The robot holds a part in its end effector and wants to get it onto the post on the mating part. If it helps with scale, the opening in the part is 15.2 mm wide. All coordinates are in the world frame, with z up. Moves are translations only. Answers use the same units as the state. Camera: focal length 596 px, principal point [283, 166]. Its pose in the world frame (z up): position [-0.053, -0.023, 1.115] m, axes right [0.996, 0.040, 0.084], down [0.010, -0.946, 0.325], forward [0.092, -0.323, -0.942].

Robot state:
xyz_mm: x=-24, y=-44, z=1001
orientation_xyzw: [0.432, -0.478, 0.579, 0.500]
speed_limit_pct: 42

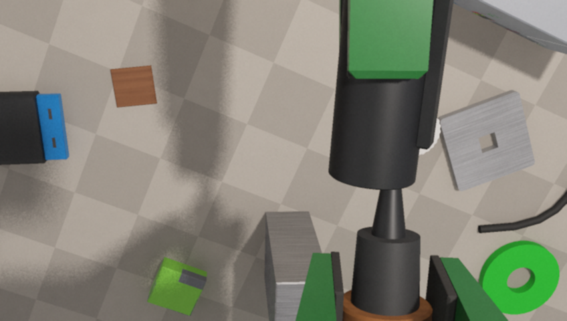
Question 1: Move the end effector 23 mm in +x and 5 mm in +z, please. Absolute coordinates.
x=-1, y=-44, z=1006

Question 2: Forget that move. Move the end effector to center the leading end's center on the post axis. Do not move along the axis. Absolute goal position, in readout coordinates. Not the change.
x=-20, y=-44, z=1001
